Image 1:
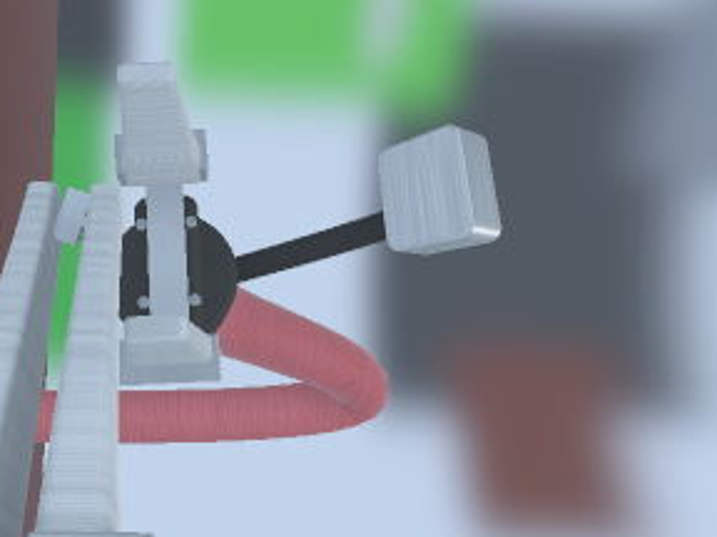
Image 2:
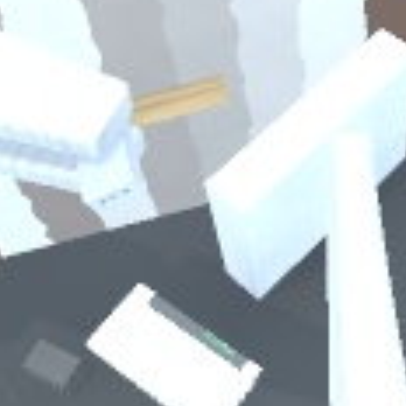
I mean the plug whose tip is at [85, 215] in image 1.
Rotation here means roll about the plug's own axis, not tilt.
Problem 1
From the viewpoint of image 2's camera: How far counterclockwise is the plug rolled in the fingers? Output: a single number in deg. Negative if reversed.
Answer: +18
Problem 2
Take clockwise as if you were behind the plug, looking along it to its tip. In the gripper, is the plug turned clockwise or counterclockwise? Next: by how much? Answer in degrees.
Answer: 18° clockwise
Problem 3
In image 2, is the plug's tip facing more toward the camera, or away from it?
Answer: toward
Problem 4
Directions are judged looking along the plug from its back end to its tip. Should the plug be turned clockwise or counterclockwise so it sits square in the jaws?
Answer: counterclockwise
